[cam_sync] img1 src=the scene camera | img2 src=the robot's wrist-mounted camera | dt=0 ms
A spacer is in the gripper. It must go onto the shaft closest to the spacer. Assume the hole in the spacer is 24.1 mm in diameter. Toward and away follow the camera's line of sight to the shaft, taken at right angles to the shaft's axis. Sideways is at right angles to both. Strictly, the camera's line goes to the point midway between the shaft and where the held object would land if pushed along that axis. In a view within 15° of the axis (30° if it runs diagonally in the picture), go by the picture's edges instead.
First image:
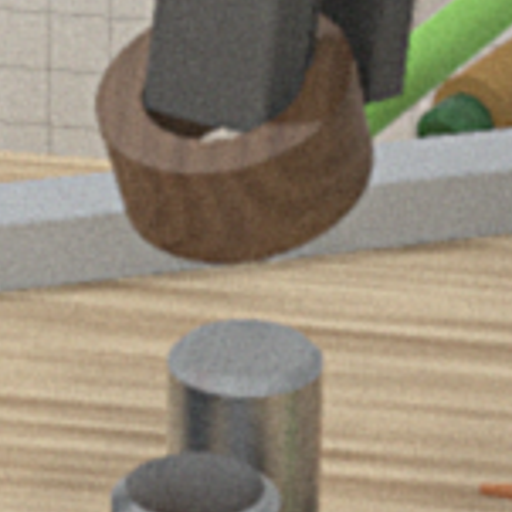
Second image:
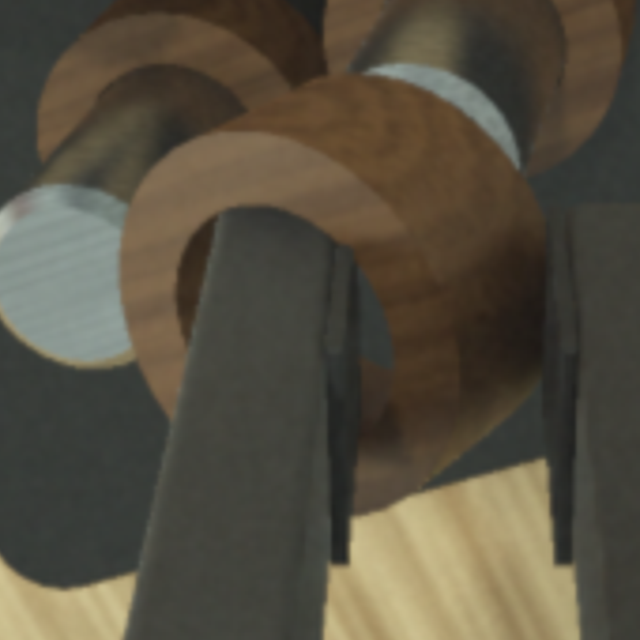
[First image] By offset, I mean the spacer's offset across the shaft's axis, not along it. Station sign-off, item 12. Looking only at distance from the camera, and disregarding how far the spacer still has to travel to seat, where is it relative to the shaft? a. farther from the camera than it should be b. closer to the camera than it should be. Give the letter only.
a

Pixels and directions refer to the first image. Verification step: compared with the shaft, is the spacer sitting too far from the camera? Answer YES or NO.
YES

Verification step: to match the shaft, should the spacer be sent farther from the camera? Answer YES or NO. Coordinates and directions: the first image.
NO

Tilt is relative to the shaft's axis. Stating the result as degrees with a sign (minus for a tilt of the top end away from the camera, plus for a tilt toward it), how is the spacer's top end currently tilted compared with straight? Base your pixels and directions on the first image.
+18°

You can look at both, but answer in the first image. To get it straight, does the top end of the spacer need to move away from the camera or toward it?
Away

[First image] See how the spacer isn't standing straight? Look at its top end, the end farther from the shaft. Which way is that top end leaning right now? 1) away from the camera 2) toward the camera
2

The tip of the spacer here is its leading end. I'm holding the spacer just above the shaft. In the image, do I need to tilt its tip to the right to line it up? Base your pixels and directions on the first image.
No

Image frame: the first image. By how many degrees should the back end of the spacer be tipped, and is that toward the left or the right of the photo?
12°, toward the right.
